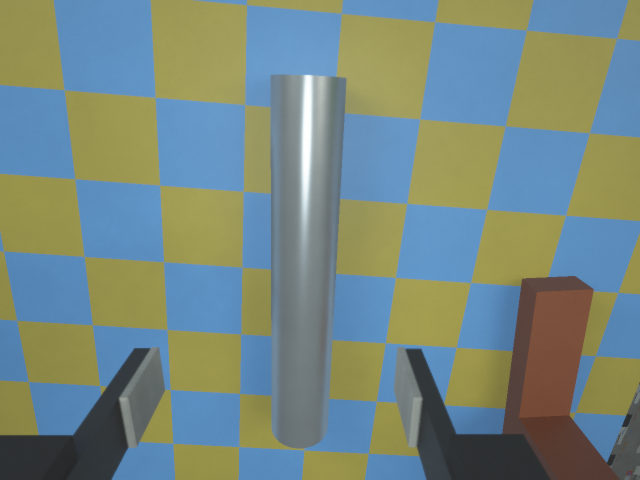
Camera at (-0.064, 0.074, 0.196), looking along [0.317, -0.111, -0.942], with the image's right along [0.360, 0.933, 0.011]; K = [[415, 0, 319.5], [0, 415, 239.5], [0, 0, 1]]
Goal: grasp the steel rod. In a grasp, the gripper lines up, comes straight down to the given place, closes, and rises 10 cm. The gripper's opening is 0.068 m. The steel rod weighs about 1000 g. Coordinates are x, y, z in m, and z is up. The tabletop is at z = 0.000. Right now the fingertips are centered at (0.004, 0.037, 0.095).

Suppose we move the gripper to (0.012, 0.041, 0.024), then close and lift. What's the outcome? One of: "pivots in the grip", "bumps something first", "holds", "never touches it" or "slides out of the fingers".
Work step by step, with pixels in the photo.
Open fingertips: (231, 282) and (380, 283)
Their height above the table: 0.024 m
Way in: clear.
The fingers overlap it by 0.007 m from their tips.
They meet a corner or a slope.
That's too steep for friction to hold.
Answer: slides out of the fingers

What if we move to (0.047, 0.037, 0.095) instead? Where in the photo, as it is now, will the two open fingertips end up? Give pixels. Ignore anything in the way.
(227, 473) and (435, 472)

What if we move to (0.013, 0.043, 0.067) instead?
(217, 334) and (405, 334)
